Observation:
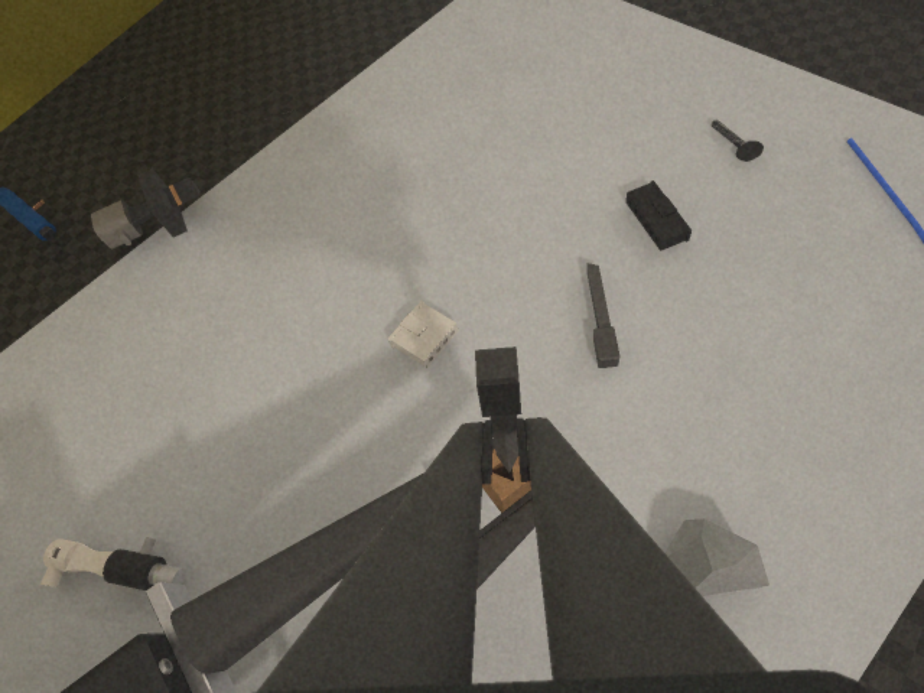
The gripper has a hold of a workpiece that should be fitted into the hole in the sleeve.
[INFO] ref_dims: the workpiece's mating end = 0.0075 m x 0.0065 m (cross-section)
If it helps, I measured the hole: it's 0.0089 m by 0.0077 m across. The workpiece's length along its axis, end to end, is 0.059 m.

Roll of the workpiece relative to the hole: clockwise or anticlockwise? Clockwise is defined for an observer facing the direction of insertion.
Clockwise
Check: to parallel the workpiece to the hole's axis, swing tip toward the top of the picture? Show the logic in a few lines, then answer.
Tip at (508, 460)
50 mm back along its center line: (498, 382)
If it were straight, that would be at (504, 405)
The difference has a component of 23.8 px toward the top of the picture
At about 3.79 px/mm, that's 23.8 / 3.79 = 6.3 mm
Its tail end leans asin(6.3 / 50) = 7° that way, so its tip points toward the bottom of the picture
So: Yes
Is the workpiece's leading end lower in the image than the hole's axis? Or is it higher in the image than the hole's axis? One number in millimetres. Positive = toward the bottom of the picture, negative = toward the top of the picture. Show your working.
Tip at (508, 460), hole at (504, 469)
Gap along the axis ≈ 7.4 mm
Pushed straight in, it lands at (508, 466)
Its miss has a component of 2.5 px toward the top of the picture
Scale that way ≈ 3.02 px/mm
Offset = 2.5 / 3.02 = 0.8 mm
So: -0.8
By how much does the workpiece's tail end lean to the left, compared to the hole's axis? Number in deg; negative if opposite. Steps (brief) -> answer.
Tip at (508, 460)
50 mm back along its center line: (498, 382)
If it were straight, that would be at (504, 405)
The difference has a component of 5.4 px to the left
At about 4.06 px/mm, that's 5.4 / 4.06 = 1.3 mm
Its tail end leans asin(1.3 / 50) = 1° that way, so its tip points to the right
So: +1
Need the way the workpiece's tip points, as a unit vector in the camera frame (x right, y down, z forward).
[0.11, 0.53, 0.84]
